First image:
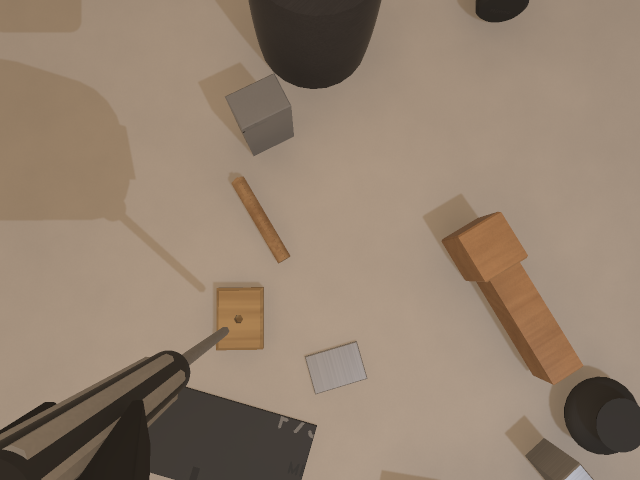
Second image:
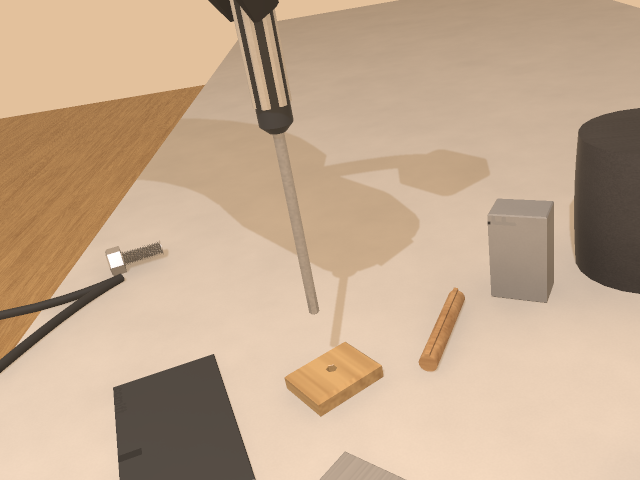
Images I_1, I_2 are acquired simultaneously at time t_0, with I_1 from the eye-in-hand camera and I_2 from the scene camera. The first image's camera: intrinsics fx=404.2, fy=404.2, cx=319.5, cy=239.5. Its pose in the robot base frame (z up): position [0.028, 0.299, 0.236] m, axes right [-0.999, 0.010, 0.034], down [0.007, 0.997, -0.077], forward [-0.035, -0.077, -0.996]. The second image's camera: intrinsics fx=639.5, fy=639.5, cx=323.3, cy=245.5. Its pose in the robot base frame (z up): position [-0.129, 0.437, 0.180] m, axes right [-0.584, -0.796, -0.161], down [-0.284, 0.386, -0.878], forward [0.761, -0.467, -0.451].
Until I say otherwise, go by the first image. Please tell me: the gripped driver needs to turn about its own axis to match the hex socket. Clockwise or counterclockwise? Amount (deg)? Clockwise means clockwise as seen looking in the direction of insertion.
Unclear from this view: somewhere between 16° clockwise and 14° counterclockwise. A closer look or another angle would help.

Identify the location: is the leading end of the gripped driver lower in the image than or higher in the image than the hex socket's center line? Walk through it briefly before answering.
Tip at [225, 330], hex socket at [238, 319]
Gap along the axis ≈ 29.8 mm
Pushed straight in, it lands at [235, 322]
Its miss has a component of 3.9 px toward the bottom of the picture
Scale that way ≈ 1.82 px/mm
Offset = 3.9 / 1.82 = 2.1 mm
Final answer: lower
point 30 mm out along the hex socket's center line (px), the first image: [227, 326]
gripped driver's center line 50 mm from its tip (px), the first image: [197, 351]
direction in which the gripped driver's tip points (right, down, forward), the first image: [-0.03, 0.08, 1.00]
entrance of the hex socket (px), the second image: [331, 368]
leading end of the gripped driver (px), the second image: [314, 312]
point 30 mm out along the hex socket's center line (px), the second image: [320, 310]
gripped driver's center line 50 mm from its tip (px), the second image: [292, 202]
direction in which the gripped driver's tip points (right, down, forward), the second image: [0.16, 0.88, 0.45]
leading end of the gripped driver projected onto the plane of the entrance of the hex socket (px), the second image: [325, 369]
